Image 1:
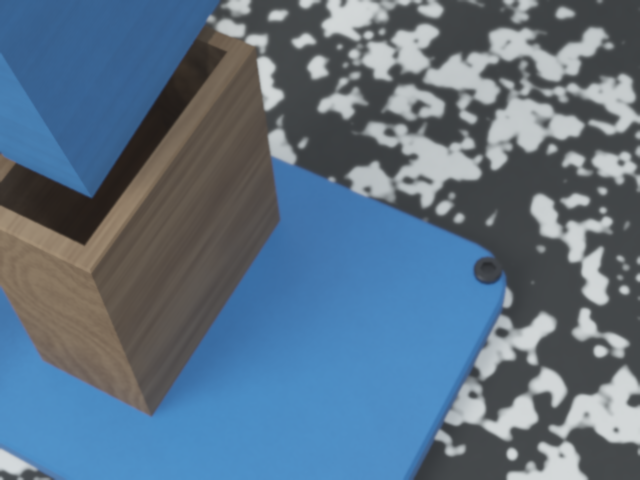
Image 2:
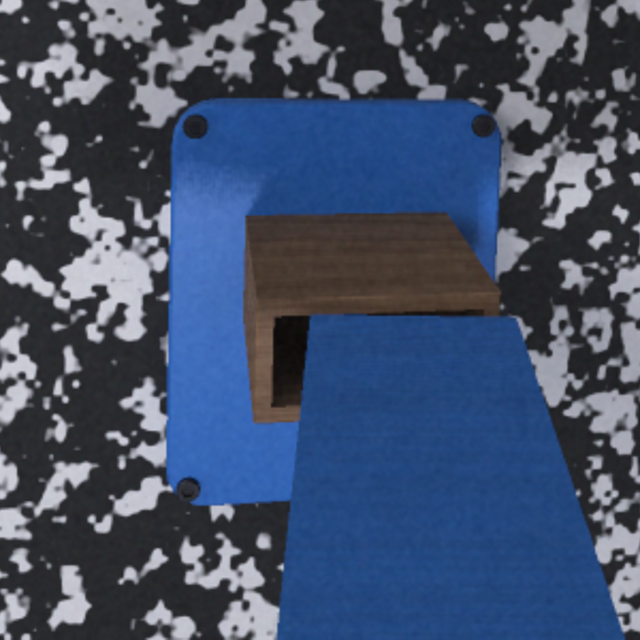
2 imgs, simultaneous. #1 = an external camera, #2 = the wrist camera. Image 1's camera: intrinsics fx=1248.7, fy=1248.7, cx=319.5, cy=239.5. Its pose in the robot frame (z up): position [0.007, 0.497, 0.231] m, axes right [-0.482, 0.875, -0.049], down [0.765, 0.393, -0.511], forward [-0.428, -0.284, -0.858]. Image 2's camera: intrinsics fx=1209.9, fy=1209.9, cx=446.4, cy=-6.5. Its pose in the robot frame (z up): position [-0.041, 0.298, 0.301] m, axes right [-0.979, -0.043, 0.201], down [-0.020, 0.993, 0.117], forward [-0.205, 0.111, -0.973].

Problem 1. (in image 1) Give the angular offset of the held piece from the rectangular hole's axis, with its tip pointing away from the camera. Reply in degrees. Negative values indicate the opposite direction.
5.1
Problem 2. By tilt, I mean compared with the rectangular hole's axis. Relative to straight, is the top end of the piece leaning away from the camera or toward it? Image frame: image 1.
It leans 5.1 degrees toward the camera.
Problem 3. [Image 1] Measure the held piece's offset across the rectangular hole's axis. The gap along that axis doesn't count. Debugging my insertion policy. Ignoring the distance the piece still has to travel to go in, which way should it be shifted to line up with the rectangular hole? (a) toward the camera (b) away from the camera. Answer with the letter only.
a
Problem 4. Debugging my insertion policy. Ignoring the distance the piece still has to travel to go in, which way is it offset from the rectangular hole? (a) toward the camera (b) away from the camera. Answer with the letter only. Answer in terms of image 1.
b
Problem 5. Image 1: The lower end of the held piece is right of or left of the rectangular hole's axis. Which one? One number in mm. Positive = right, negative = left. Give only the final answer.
3
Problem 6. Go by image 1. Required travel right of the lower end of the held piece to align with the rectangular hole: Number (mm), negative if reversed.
-3
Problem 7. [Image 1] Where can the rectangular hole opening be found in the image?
(111, 123)
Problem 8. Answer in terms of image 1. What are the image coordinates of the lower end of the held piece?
(115, 75)
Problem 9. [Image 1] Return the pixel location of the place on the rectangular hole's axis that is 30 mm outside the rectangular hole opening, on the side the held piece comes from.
(71, 1)
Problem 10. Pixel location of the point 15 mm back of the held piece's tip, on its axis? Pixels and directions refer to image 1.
(90, 24)
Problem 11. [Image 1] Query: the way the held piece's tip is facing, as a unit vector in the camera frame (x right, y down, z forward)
[0.11, 0.41, 0.91]
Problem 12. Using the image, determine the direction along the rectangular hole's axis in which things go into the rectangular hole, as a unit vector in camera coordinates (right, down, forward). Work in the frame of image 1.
[0.05, 0.51, 0.86]
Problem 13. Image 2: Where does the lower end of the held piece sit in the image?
(412, 356)
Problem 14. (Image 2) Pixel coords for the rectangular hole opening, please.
(379, 357)
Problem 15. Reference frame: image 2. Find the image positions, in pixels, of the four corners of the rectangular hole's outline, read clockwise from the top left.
(273, 316), (484, 309), (480, 397), (271, 407)
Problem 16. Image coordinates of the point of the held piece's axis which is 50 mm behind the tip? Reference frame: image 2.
(425, 484)
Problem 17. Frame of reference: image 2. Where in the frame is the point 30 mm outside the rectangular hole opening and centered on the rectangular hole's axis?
(403, 425)
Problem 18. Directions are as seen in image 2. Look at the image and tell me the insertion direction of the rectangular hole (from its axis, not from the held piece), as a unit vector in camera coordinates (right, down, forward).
[-0.20, -0.12, 0.97]
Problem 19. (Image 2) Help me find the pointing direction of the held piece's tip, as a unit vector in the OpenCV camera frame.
[-0.07, -0.12, 0.99]
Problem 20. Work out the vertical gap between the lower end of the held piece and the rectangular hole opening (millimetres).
5 mm
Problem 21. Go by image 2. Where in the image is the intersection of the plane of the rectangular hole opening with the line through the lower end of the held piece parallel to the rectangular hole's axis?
(408, 347)
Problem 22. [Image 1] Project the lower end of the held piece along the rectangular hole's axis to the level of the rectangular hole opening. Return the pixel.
(120, 93)
